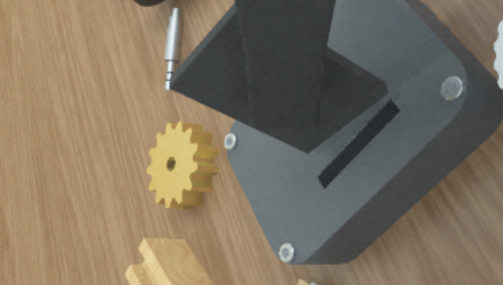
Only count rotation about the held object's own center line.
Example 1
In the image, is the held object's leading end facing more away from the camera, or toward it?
away
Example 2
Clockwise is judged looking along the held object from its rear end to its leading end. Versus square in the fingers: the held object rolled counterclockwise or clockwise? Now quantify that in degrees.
counterclockwise, 3°
